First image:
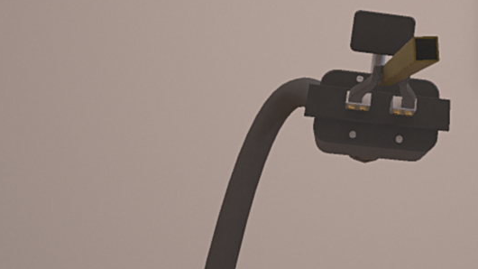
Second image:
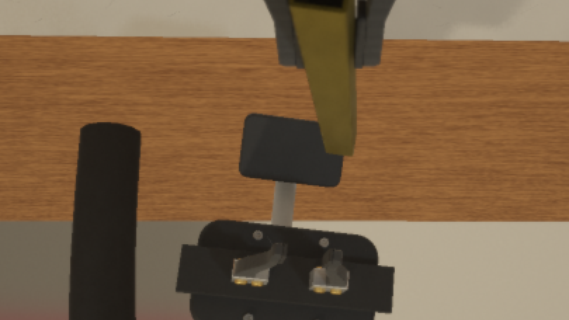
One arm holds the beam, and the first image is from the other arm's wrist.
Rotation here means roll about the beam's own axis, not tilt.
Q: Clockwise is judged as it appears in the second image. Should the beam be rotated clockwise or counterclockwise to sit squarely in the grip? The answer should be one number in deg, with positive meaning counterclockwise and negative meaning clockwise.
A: 9
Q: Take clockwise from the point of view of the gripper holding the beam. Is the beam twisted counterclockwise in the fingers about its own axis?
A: no
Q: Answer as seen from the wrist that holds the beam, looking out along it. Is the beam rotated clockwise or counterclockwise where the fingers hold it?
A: clockwise
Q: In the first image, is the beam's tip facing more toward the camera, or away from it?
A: toward
